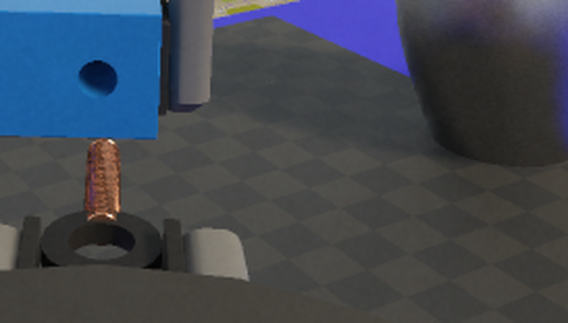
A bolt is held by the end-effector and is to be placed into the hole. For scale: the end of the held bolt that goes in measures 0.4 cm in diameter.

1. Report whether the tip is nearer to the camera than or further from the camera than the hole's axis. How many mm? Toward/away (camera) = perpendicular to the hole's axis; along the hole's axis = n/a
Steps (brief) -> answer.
Tip at (103, 153), hole at (97, 79)
Gap along the axis ≈ 12.0 mm
Pushed straight in, it lands at (104, 111)
Its miss has a component of 31.5 px further from the camera
Scale that way ≈ 7.14 px/mm
Offset = 31.5 / 7.14 = 4.4 mm
Answer: Further, 4.4 mm
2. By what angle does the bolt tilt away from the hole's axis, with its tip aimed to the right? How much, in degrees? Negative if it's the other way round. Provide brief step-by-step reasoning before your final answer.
Tip at (103, 153)
20 mm back along its center line: (101, 243)
If it were straight, that would be at (101, 243)
The difference has a component of 0.0 px to the left
At about 9.83 px/mm, that's 0.0 / 9.83 = 0.0 mm
Its rear end leans asin(0.0 / 20) = 0° that way
Answer: 0
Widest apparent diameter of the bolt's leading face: 33 px
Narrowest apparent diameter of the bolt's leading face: 30 px
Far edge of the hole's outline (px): (97, 97)
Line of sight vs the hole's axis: 23 degrees
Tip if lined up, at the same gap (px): (96, 118)
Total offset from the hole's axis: 4.5 mm
